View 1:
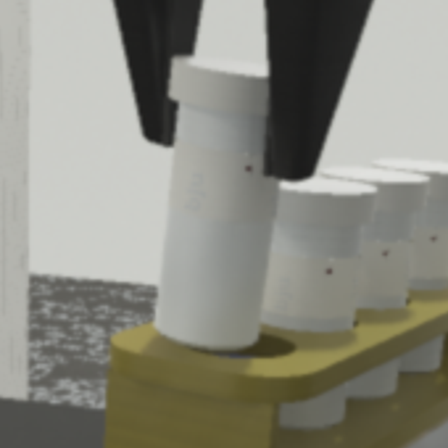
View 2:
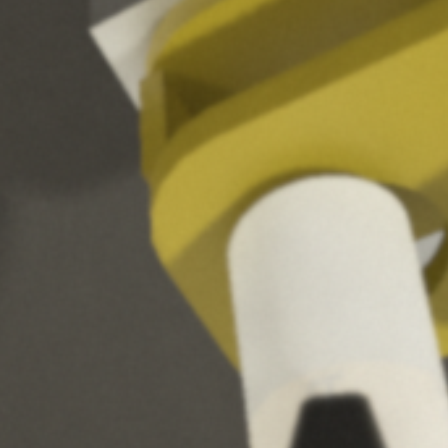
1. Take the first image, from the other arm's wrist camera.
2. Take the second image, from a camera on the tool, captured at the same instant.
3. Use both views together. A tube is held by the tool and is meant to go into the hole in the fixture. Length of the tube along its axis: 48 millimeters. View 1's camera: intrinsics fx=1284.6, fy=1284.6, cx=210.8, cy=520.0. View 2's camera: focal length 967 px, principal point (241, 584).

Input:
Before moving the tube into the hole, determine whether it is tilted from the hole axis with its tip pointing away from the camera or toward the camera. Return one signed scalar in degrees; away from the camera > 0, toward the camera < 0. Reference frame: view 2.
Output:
-5
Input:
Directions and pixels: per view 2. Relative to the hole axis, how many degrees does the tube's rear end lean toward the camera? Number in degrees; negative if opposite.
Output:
-5
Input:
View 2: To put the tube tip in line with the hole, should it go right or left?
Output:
Right
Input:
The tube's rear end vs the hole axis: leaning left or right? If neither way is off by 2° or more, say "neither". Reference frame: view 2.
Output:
neither
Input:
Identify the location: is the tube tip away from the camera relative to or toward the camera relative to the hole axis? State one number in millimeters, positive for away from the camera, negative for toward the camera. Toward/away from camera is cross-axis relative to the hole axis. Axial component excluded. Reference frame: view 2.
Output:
-5.2
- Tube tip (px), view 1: (205, 335)
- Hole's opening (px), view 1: (239, 344)
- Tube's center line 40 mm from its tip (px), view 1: (234, 113)
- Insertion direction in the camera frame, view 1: [-0.06, 0.93, 0.37]
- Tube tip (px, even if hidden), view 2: (317, 242)
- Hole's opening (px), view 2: (355, 264)
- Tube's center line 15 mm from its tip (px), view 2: (337, 355)
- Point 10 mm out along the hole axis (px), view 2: (368, 330)
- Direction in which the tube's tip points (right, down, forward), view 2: [-0.10, -0.90, 0.42]
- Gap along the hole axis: 1.0 mm
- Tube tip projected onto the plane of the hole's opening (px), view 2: (316, 235)
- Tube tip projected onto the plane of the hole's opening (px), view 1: (205, 341)
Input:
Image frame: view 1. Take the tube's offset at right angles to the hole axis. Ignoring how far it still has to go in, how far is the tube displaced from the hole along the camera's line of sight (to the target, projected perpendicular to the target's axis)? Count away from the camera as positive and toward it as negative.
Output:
+0.6 mm
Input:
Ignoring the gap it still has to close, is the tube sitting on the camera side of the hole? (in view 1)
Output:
No
